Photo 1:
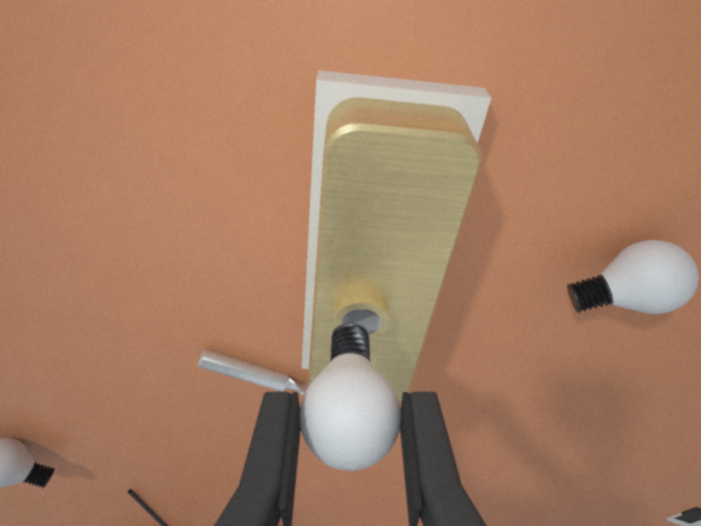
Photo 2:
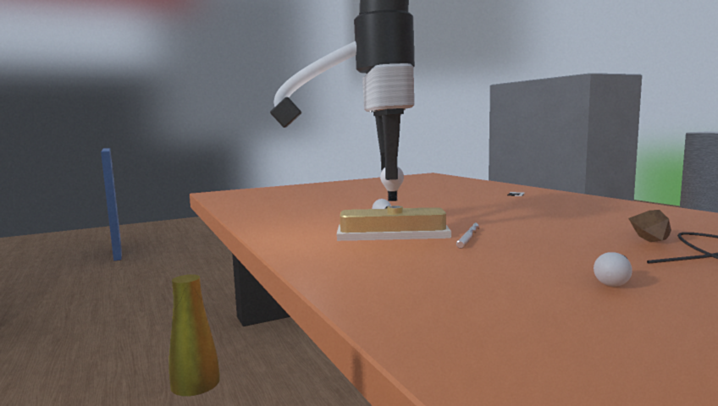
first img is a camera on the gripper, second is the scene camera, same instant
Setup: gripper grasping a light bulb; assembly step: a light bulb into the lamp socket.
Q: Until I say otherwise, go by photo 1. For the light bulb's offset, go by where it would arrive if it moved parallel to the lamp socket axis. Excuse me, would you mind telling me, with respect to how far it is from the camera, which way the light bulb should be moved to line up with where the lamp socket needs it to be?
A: Farther from the camera
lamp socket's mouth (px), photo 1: [361, 322]
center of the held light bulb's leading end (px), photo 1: [350, 335]
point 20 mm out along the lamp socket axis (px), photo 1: [362, 373]
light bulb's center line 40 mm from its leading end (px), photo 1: [350, 461]
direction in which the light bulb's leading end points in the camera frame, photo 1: [0.00, -0.65, 0.76]
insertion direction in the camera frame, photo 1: [0.00, -0.65, 0.76]
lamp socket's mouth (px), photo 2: [395, 206]
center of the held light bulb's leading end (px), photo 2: [392, 200]
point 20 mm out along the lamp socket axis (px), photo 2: [394, 189]
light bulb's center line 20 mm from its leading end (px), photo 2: [392, 183]
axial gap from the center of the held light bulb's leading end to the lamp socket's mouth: 8.1 mm
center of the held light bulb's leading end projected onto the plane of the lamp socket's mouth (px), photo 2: [392, 207]
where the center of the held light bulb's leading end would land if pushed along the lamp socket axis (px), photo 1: [350, 315]
